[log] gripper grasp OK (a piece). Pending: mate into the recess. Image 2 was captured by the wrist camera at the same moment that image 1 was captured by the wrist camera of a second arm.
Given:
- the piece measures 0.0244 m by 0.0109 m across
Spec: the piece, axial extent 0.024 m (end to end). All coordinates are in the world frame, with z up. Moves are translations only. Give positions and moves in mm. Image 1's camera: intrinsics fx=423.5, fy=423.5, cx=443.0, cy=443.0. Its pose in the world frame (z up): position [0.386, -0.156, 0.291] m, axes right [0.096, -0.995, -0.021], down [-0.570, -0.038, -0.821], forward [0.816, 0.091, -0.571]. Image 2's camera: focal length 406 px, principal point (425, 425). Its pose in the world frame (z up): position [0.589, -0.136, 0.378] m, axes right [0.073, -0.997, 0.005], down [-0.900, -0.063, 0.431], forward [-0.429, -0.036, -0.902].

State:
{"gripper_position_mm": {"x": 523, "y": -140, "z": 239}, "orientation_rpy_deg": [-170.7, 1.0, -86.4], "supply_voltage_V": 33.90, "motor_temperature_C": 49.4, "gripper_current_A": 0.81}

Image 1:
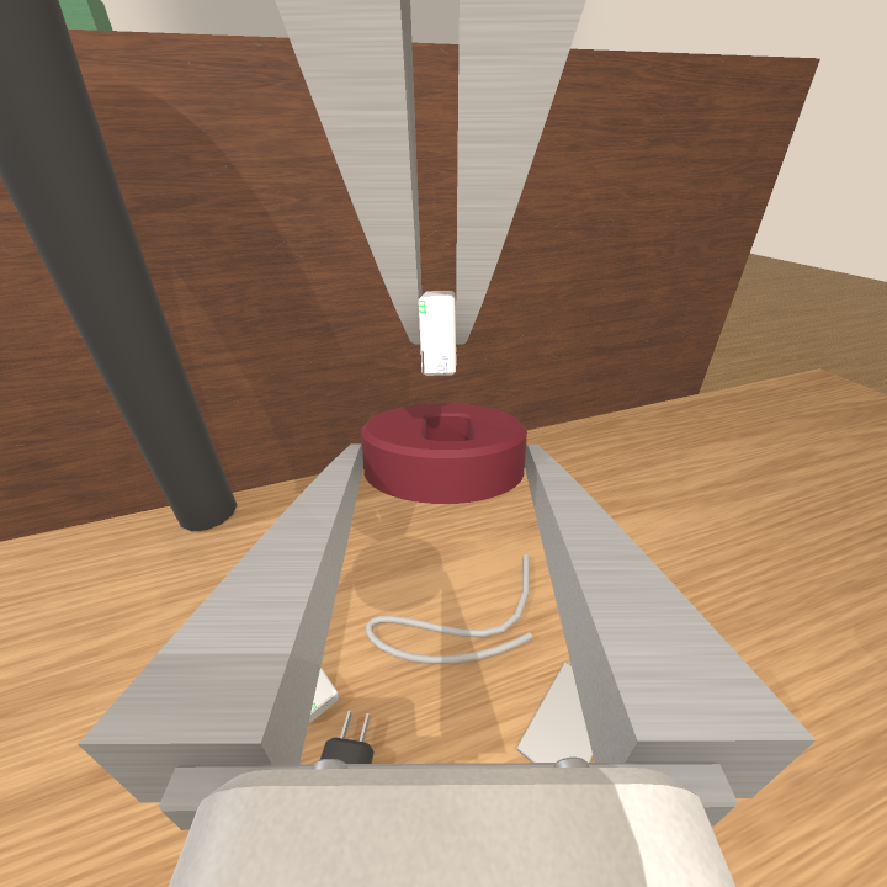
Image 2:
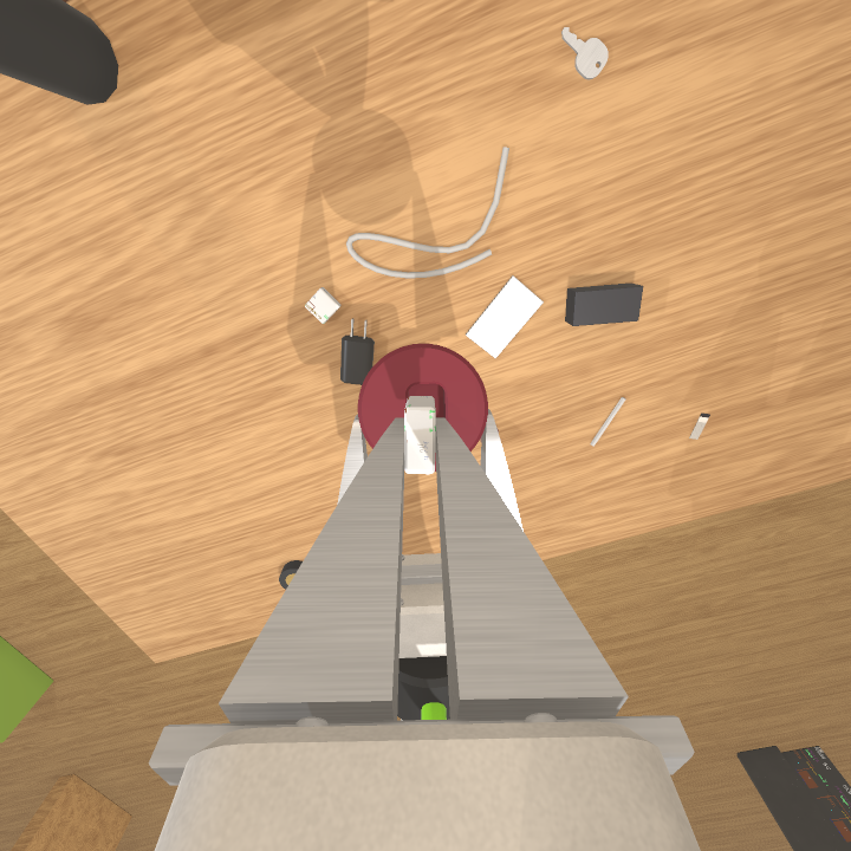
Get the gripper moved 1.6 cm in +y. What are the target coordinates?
{"x": 523, "y": -124, "z": 239}
